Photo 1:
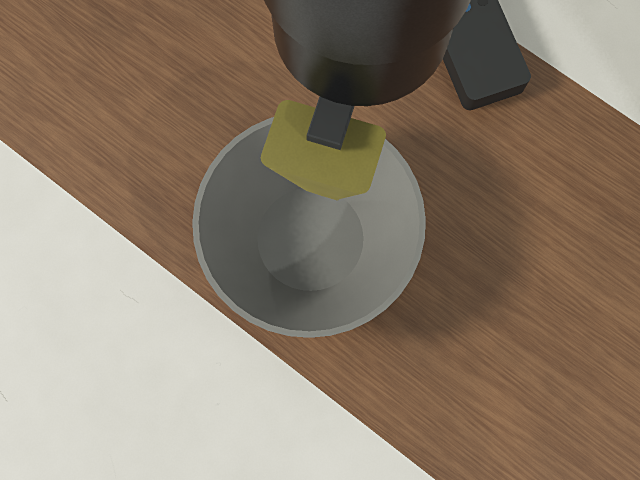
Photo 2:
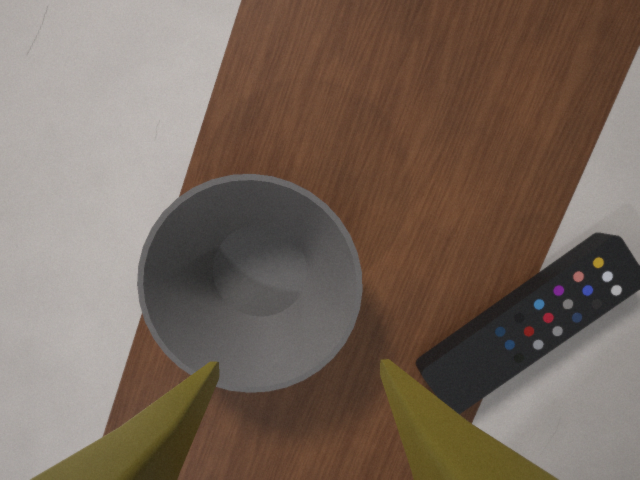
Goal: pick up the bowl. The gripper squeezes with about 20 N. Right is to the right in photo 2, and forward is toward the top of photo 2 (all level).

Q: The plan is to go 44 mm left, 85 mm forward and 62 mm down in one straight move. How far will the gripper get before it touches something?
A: All the way
